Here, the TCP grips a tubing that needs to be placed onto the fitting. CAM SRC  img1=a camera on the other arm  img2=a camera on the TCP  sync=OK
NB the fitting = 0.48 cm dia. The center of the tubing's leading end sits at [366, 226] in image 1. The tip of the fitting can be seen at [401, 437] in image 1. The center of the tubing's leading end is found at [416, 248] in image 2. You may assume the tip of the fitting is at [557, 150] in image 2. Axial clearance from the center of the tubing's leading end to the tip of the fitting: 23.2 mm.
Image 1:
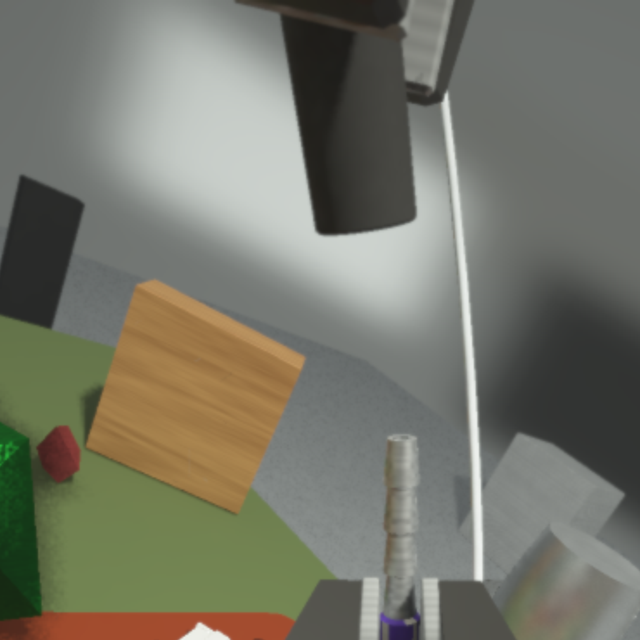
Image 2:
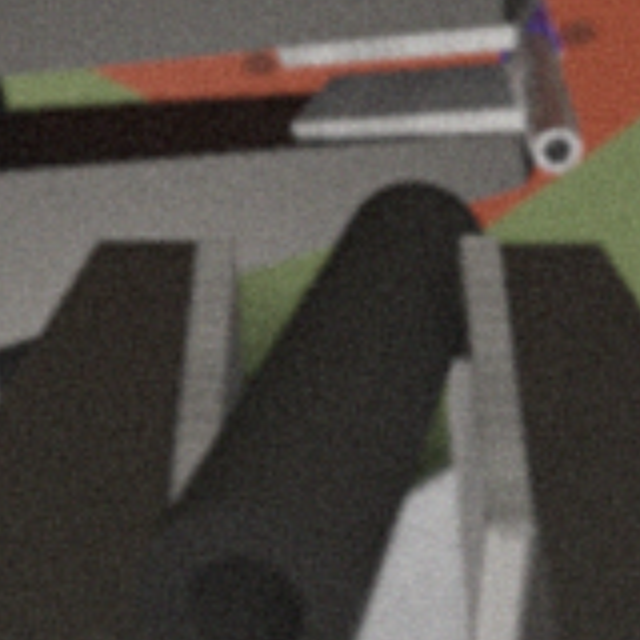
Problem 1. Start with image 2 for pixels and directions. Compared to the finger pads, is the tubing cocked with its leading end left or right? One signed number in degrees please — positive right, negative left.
12
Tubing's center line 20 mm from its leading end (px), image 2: [362, 361]
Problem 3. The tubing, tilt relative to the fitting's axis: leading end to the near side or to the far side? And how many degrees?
7° to the far side
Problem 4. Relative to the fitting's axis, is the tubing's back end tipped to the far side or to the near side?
Near side
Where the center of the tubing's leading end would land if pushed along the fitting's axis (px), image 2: [410, 129]
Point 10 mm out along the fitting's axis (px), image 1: [402, 355]
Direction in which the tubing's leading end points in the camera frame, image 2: [0.24, -0.37, 0.90]
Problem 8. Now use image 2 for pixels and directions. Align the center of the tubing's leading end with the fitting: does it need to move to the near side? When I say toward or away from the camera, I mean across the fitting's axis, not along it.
No
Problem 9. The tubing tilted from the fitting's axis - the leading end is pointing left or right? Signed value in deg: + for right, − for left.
9
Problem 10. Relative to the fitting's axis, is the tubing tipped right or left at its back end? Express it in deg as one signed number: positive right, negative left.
-9
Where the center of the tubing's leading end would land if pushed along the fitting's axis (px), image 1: [368, 460]
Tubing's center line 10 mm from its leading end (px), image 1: [350, 101]
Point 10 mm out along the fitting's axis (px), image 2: [570, 198]
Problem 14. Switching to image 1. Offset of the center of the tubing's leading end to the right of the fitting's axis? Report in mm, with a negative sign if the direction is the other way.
-4.0
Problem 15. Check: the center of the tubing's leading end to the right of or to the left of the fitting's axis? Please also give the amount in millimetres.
4.0 mm left
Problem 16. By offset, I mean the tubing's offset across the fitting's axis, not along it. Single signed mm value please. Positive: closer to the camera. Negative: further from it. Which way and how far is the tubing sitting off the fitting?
11.7
